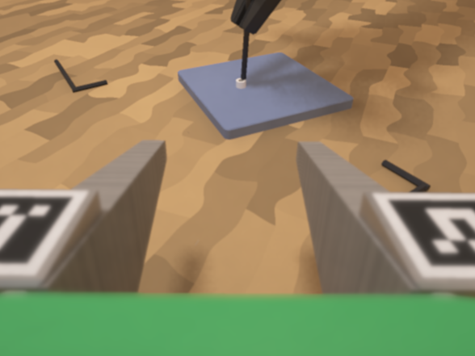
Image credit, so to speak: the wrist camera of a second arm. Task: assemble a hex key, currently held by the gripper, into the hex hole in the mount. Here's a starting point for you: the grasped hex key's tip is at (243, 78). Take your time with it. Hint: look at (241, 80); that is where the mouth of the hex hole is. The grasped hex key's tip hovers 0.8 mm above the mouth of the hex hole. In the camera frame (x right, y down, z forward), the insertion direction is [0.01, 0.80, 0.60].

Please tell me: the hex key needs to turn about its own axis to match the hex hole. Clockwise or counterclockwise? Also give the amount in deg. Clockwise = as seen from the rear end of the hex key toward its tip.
Can't tell exactly from this view: probably between 17° clockwise and 67° counterclockwise. I'd look again from closer, or from another side.
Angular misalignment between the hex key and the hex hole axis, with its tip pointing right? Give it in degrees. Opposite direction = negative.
-3
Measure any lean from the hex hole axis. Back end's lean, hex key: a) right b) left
a
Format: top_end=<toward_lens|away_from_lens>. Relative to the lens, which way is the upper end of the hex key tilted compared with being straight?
top_end=toward_lens
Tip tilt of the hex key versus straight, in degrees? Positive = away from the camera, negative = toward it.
+8°
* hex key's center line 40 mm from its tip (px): (247, 16)
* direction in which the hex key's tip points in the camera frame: [-0.05, 0.72, 0.70]
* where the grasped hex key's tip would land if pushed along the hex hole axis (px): (243, 79)
